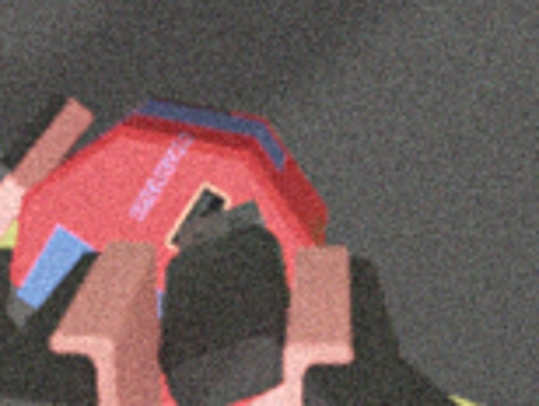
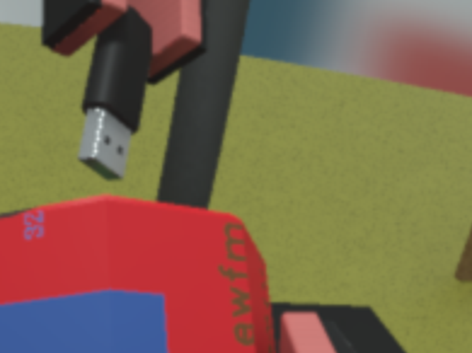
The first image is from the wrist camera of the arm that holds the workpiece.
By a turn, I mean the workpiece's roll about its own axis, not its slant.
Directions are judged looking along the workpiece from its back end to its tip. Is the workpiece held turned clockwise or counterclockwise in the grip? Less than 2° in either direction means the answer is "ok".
Counterclockwise
